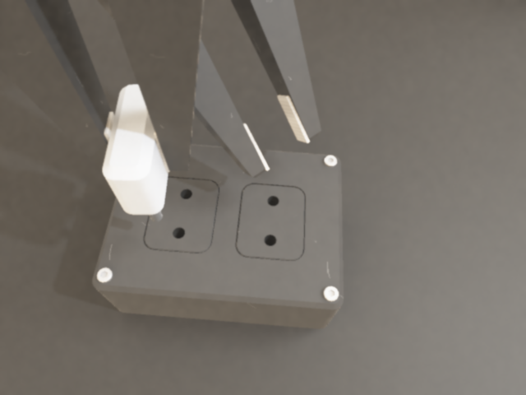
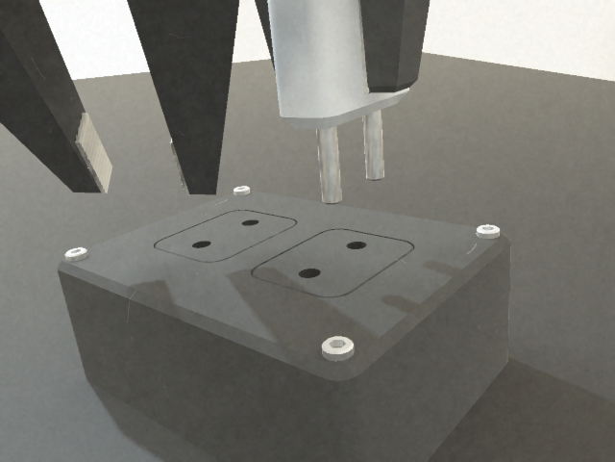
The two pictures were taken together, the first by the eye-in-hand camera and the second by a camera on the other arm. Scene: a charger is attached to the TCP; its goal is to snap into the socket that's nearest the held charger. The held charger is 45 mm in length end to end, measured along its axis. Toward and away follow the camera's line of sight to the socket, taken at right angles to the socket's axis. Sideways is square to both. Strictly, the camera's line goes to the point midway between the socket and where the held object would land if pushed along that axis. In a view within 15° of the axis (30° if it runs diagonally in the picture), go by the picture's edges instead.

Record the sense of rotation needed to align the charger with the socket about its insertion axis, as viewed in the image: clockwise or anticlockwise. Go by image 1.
clockwise
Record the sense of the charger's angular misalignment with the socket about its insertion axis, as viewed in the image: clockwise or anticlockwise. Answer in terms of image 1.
anticlockwise
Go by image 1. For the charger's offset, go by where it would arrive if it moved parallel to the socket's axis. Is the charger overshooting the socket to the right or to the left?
left
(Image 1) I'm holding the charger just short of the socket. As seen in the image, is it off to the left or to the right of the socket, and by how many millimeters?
To the left, 6.5 mm
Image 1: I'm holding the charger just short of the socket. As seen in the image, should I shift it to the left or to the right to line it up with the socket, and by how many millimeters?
To the right, 6.5 mm
